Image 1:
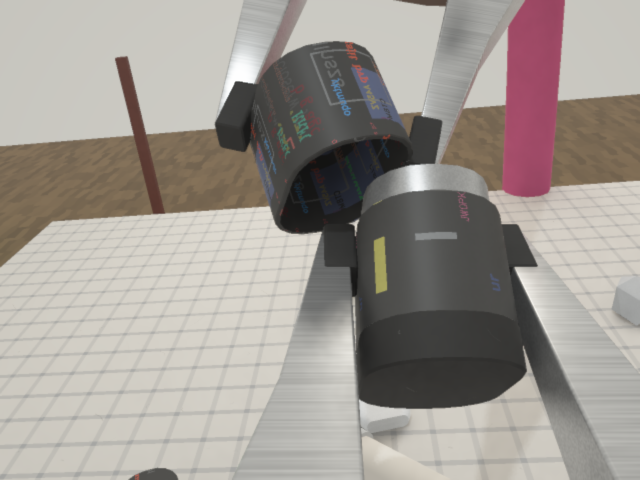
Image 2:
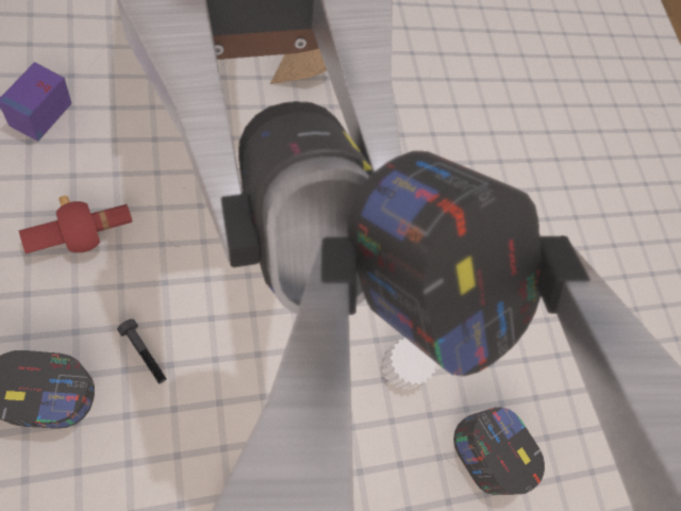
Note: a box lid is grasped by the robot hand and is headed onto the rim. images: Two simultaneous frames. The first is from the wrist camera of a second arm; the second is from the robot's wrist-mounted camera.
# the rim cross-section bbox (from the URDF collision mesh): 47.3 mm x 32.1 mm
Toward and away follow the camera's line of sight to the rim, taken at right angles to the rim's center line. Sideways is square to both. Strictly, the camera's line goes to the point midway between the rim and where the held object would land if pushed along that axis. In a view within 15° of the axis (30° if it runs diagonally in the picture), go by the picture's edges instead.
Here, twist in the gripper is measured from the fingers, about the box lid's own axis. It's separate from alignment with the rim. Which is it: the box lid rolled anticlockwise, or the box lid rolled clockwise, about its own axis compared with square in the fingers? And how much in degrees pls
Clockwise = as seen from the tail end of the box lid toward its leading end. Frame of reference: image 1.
anticlockwise, 16°

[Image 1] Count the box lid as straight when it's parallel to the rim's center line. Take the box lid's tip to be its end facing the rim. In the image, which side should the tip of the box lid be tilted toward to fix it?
Left

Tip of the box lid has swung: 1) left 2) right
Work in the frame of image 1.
2

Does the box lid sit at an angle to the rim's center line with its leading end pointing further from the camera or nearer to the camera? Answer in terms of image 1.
further

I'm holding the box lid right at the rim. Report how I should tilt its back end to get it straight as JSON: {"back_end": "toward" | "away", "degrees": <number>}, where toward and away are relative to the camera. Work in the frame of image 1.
{"back_end": "away", "degrees": 7}

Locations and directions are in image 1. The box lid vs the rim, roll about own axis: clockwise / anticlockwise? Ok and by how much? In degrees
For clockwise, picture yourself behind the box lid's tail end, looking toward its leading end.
anticlockwise, 14°

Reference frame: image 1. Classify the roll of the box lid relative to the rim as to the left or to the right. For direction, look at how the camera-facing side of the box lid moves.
right

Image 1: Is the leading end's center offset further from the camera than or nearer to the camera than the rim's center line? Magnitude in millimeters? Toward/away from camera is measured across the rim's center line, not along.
nearer, 5.1 mm
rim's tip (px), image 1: (419, 213)
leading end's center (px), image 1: (341, 191)
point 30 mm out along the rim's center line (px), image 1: (411, 126)
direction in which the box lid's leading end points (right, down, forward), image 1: [0.30, 0.88, -0.37]
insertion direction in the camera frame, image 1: [0.00, 0.89, -0.46]
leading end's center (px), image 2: (408, 239)
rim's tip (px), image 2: (327, 248)
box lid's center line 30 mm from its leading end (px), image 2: (486, 287)
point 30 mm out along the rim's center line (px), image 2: (357, 314)
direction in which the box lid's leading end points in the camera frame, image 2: [-0.54, -0.39, 0.75]
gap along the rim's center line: 5.6 mm
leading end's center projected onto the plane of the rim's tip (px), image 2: (401, 229)
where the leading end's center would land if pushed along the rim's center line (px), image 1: (341, 208)
